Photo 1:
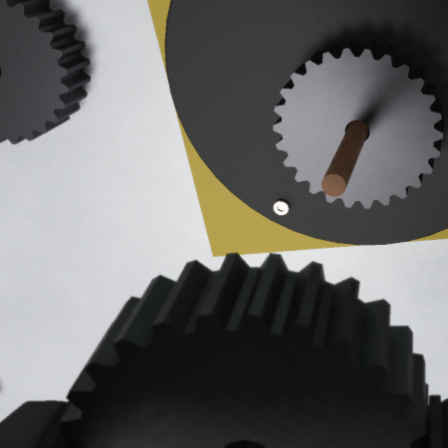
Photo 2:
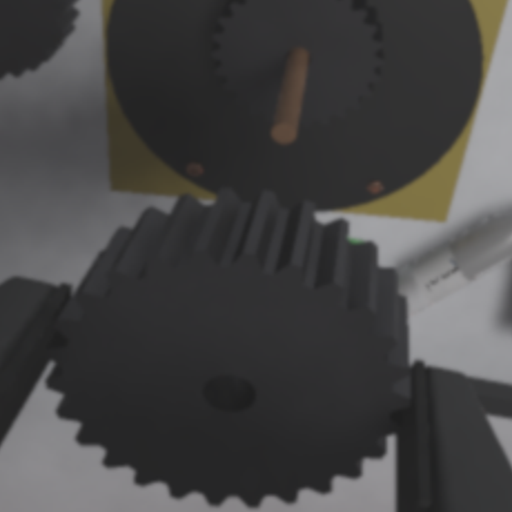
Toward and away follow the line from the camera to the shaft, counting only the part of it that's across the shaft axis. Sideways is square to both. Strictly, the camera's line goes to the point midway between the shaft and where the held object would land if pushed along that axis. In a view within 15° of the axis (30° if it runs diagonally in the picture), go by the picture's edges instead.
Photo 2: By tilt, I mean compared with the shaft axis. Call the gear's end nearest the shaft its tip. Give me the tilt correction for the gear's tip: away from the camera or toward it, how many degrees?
Toward the camera, 4.6°

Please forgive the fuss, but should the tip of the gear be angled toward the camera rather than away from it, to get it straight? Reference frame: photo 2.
Yes

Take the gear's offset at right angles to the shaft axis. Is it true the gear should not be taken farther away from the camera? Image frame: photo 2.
No

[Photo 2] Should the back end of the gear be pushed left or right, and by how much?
Right, 3.7°
